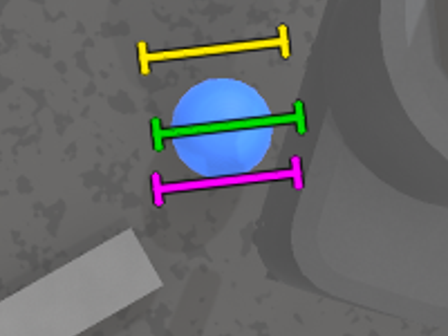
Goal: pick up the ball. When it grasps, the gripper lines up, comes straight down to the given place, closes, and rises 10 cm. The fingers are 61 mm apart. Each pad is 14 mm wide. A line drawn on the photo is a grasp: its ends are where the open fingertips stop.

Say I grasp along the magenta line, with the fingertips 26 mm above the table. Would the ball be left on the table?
Yes.
